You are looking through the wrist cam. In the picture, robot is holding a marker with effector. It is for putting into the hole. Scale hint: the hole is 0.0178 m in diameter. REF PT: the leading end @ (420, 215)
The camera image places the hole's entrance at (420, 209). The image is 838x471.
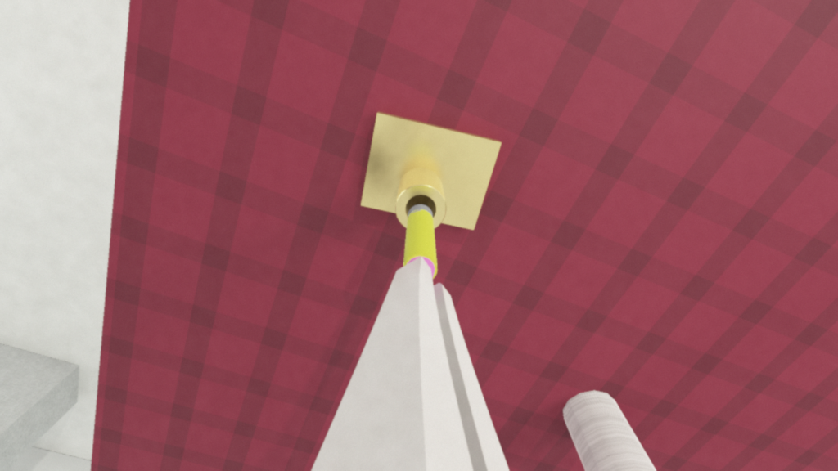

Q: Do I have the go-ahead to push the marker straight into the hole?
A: Yes. It's lined up and straight, so slide it straight in.
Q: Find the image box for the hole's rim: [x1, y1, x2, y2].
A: [405, 194, 436, 223]
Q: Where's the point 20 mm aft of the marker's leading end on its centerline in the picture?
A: (420, 229)
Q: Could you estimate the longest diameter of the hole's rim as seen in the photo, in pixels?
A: 31
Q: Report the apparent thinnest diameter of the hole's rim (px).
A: 29
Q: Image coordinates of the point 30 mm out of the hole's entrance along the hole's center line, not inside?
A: (421, 230)
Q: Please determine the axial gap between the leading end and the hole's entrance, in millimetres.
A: 9
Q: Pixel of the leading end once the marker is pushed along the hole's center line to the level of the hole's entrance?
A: (420, 209)
